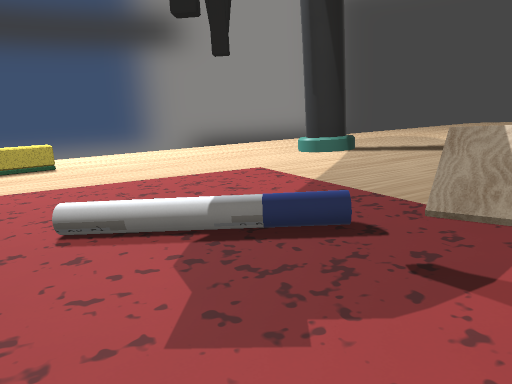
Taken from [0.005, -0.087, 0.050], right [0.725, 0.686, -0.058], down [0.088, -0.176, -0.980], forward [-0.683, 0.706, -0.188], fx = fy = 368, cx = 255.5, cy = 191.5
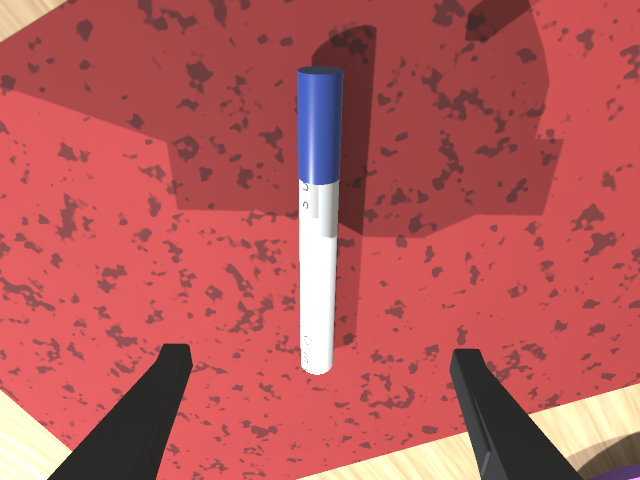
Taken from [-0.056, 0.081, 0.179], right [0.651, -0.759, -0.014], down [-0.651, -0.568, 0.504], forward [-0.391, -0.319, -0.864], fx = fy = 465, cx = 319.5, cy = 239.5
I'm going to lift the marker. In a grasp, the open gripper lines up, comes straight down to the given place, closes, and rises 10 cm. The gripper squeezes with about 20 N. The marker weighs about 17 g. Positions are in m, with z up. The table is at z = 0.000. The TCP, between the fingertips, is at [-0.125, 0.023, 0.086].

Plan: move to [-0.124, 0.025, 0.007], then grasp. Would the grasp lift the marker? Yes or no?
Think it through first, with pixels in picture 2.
Open fingertips: [238, 214] and [406, 216]
Their height above the table: 0.007 m
Way in: clear.
The fingers overlap it by 0.009 m from their tips.
Width at the pads: 0.015 m
Once gripped, the pads press on it head-on.
Weight: about 17 g
Center of mass: [318, 241], 0.012 m horizontally from the middle of where it's gripped
The pads can hold that.
Answer: Yes
